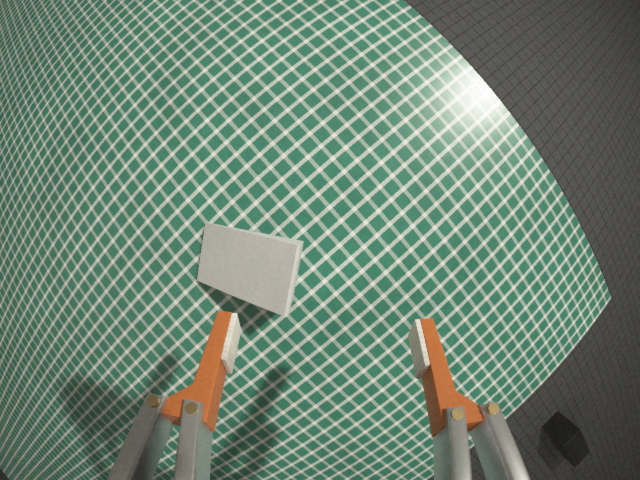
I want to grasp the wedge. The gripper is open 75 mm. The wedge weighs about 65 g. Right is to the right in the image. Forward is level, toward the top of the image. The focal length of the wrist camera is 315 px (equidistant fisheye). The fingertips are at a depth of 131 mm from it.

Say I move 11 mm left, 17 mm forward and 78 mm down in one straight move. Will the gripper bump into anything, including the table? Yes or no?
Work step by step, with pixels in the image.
Path of the gripper's tip: [326, 326] to [305, 262]
Height above the table: 93 mm to 15 mm
After 67 mm, a finger hits the wedge at [249, 274].
Answer: Yes
